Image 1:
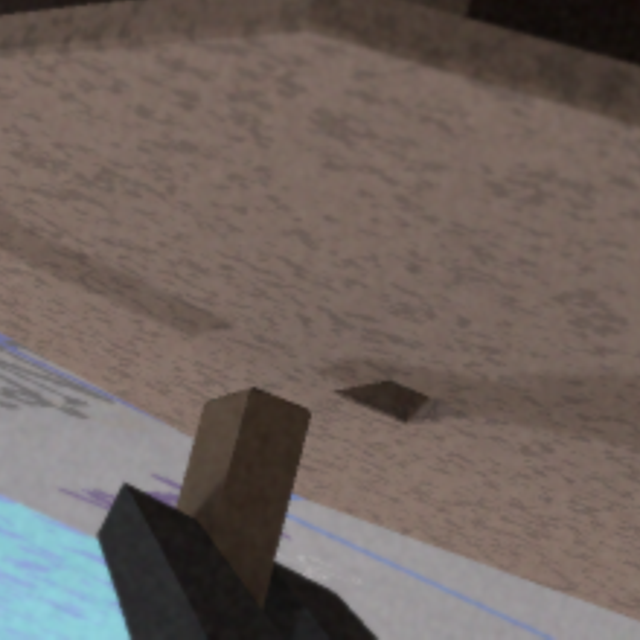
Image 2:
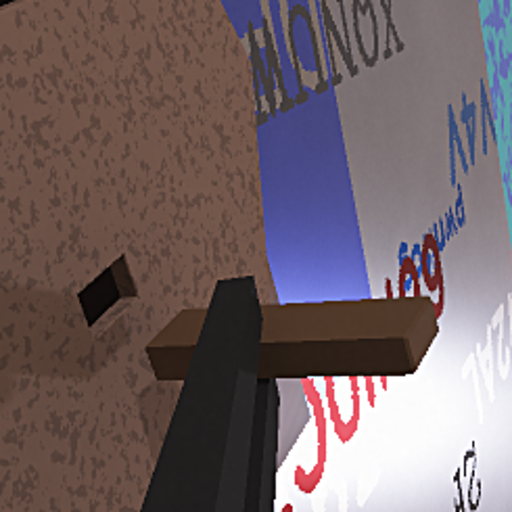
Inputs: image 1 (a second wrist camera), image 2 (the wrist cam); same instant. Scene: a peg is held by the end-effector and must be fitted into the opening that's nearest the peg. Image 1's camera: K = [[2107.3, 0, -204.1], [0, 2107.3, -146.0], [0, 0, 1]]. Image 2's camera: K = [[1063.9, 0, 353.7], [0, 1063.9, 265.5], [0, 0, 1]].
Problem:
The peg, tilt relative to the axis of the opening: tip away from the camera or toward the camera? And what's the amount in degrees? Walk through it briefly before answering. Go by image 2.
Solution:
Tip at [167, 344]
30 mm back along its center line: [370, 336]
If it were straight, that would be at [375, 339]
The difference has a component of 4.4 px toward the camera
At about 3.0 px/mm, that's 4.4 / 3.0 = 1.5 mm
Its back end leans asin(1.5 / 30) = 3° that way, so its tip points away from the camera
=> Away, 3°

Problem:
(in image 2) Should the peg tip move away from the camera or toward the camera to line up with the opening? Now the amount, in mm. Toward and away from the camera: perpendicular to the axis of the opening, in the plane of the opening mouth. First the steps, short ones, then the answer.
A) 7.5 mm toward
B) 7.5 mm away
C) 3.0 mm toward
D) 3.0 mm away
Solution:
Image 2: tip at [167, 344], opening at [109, 295]
Image 1: tip at [257, 403], opening at [399, 403]
Let g be the gap along the axis, d the offset away from image 2's camera, and s the offset downward in image 2
s ≈ 6.7 mm
In image 2 it looks 7.4 mm out along the axis: 0.81 g + 0.58 d - 0.02 s = 7.4
In image 1 it looks -10.1 mm across the axis (right is positive): -0.77 d - 0.64 s = -10.1
Solving: g = 3.9 mm, d = 7.5 mm
=> A

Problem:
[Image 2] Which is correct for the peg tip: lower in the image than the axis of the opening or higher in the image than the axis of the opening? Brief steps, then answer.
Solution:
Tip at [167, 344], opening at [109, 295]
Gap along the axis ≈ 3.7 mm
Pushed straight in, it lands at [144, 344]
Its miss has a component of 50.2 px down in the image
Scale that way ≈ 7.55 px/mm
Offset = 50.2 / 7.55 = 6.6 mm
=> Lower
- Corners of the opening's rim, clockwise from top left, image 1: [332, 392], [391, 381], [469, 415], [405, 424]
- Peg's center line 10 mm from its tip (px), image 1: [225, 528]
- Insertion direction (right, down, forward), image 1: [0.38, -0.86, 0.35]
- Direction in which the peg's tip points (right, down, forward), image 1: [0.34, -0.86, 0.38]
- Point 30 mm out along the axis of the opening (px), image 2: [320, 286]
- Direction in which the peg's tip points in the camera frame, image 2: [-0.90, 0.06, 0.43]
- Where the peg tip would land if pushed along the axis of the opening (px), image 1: [271, 358]
